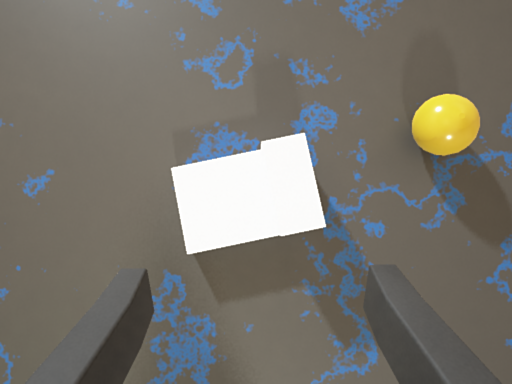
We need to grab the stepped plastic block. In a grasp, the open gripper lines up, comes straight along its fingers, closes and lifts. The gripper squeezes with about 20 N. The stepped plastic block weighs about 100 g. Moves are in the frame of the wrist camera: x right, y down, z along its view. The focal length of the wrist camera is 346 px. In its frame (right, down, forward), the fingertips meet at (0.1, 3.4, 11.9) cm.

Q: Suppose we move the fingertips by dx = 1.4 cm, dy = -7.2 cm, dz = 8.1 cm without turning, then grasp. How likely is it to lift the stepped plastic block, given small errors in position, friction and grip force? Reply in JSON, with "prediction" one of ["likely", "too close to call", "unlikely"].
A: {"prediction": "unlikely"}
